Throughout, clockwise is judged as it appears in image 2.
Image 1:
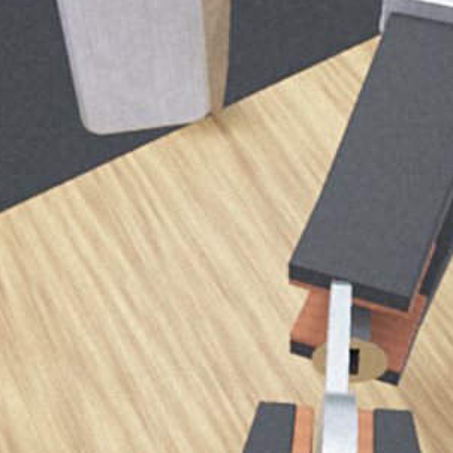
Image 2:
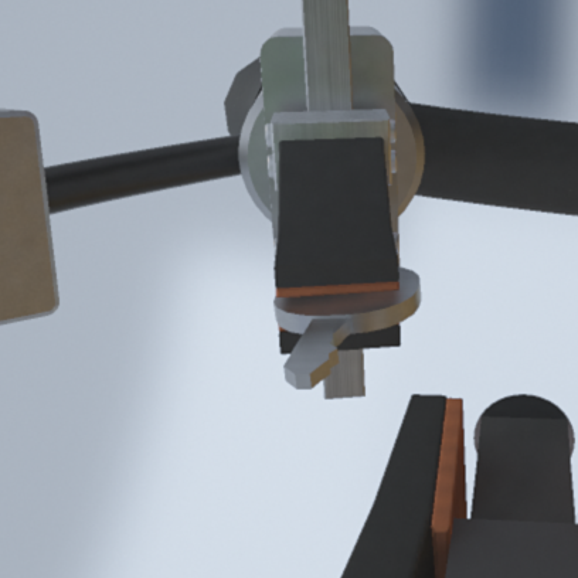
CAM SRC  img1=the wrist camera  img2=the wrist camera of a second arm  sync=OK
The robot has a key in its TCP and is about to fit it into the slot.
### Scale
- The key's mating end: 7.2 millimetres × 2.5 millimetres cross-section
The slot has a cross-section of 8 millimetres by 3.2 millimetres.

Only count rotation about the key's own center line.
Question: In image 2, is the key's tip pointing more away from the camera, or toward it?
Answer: toward
